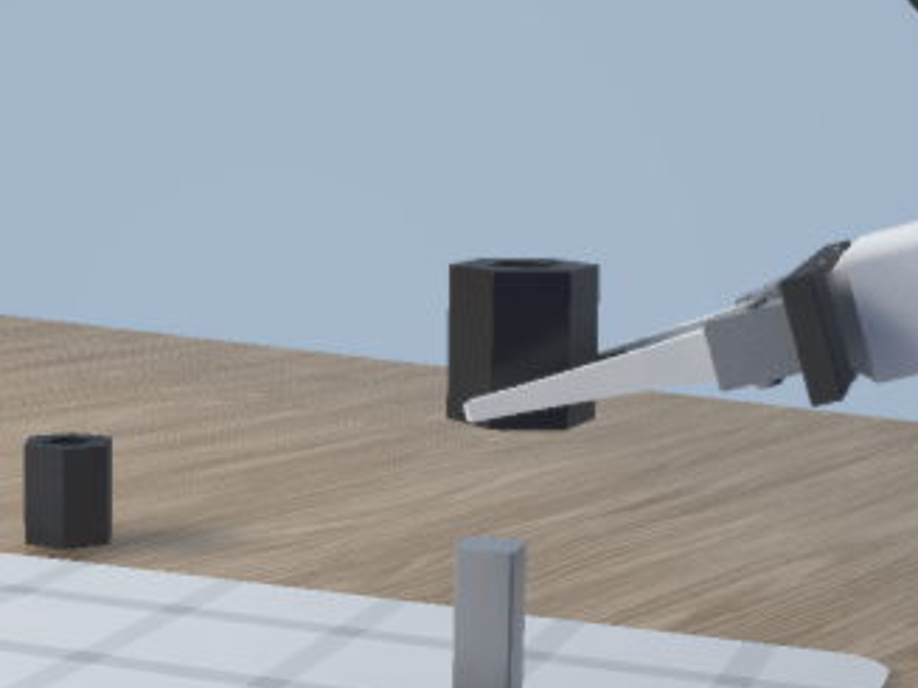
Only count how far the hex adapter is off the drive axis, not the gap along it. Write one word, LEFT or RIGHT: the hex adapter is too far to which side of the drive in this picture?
RIGHT
